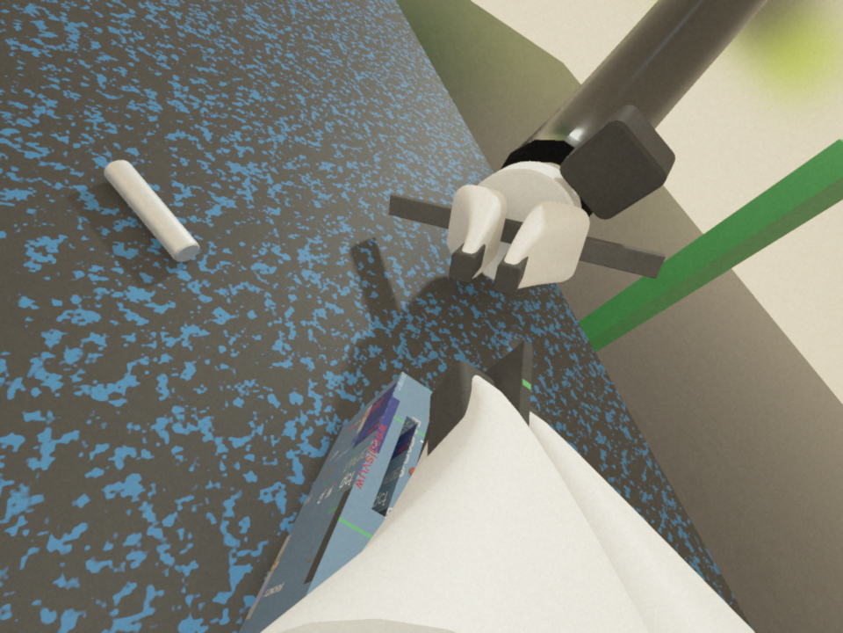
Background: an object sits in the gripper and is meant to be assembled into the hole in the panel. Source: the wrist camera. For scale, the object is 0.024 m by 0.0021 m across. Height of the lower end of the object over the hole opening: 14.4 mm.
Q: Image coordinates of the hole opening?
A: (396, 461)
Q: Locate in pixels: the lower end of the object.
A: (421, 464)
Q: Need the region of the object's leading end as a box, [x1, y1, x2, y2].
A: [401, 417, 437, 522]
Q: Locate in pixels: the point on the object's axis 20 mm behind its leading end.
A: (480, 421)
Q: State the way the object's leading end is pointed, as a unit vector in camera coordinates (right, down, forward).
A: [-0.54, 0.59, 0.60]
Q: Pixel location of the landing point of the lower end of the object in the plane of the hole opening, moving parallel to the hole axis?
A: (388, 483)
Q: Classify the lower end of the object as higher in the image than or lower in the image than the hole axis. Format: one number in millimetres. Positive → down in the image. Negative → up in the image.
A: 3
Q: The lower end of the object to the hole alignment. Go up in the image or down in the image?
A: Up
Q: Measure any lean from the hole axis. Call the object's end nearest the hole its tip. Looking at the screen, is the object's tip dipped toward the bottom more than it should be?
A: Yes
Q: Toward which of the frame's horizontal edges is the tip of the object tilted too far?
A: Toward the bottom edge
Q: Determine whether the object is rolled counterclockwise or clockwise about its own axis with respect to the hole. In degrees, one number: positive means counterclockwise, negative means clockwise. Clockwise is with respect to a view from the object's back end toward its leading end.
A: 0
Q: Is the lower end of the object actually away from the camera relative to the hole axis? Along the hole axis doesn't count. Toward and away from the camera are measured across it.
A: No
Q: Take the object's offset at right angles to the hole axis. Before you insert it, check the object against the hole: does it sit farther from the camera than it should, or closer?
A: Closer
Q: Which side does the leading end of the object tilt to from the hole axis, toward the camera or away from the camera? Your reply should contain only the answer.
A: Toward
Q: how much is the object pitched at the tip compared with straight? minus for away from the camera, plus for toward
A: +3°
